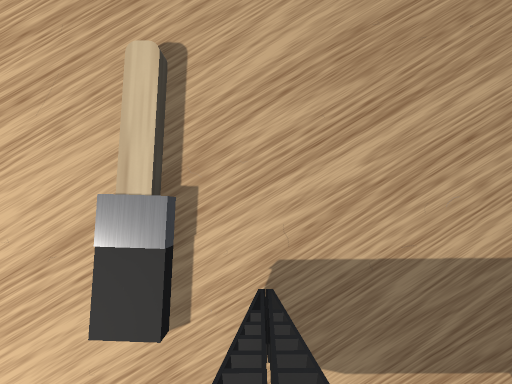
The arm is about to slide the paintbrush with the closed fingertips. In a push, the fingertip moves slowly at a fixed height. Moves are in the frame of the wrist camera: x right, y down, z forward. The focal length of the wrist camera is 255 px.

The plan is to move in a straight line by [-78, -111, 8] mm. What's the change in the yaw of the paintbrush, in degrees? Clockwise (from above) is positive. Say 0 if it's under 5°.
-17

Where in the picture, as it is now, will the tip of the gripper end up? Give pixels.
[117, 81]

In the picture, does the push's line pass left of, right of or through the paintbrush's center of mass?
Right of it

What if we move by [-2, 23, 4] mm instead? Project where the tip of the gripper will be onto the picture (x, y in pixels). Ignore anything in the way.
[260, 339]

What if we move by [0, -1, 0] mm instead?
[265, 296]

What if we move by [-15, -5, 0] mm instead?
[235, 287]
